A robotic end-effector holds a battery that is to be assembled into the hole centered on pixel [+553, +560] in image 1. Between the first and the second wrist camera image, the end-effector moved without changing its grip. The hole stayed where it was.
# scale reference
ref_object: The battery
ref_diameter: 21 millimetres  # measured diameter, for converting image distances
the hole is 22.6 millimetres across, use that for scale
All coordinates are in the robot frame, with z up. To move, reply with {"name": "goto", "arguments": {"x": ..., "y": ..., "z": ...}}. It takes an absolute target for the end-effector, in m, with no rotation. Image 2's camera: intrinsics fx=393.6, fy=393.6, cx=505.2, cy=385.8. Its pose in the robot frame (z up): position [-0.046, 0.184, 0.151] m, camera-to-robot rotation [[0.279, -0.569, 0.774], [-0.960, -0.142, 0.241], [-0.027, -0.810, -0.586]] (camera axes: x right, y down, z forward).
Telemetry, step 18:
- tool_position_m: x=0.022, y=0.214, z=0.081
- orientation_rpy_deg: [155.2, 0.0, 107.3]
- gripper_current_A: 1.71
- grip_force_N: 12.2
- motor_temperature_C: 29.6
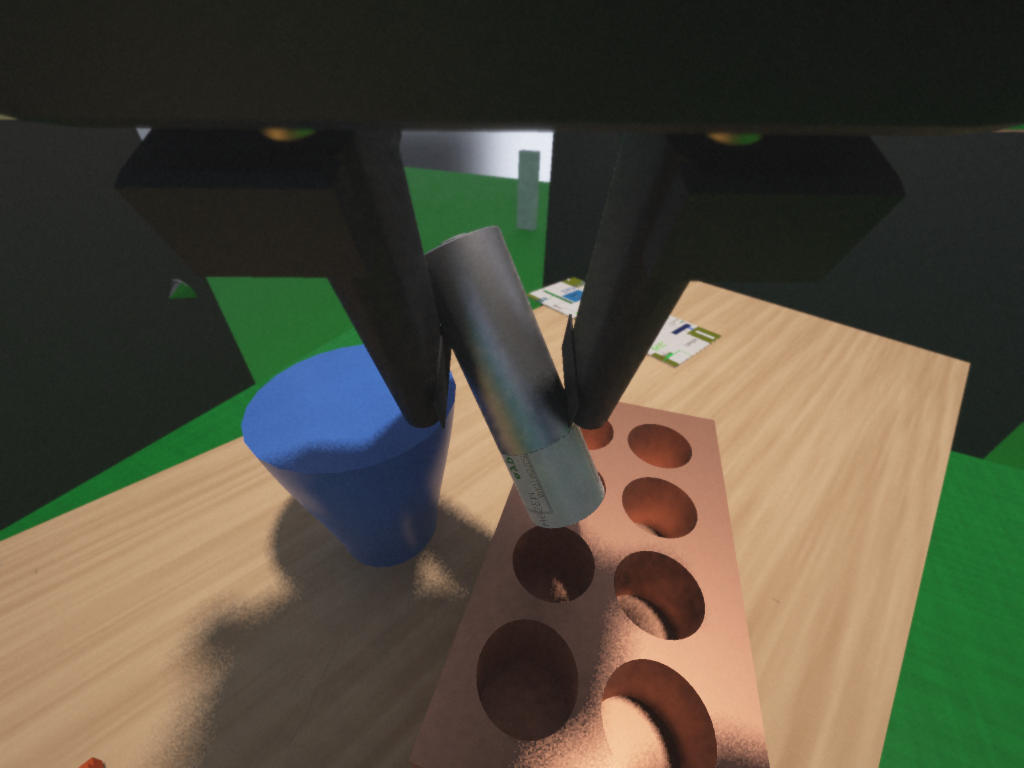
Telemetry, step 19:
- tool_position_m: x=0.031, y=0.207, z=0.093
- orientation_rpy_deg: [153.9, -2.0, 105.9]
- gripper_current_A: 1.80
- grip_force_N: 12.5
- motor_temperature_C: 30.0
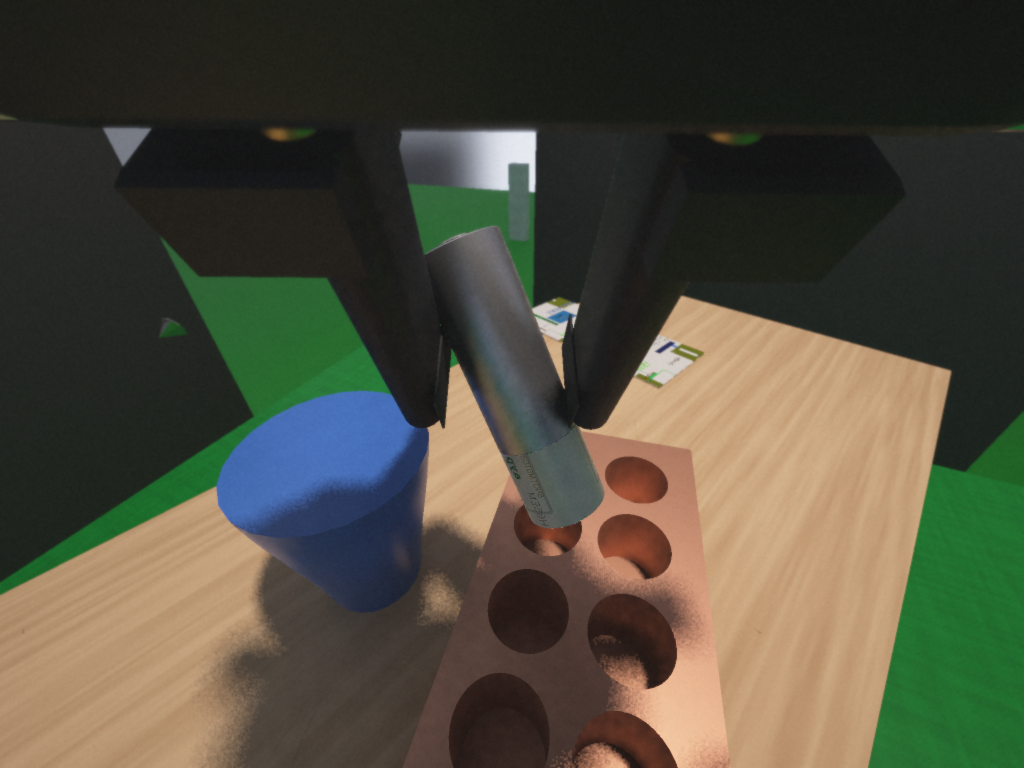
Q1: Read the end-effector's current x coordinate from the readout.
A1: 0.031
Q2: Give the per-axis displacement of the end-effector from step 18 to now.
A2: x=0.009, y=-0.007, z=0.012
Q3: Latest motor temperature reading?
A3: 30.0 C
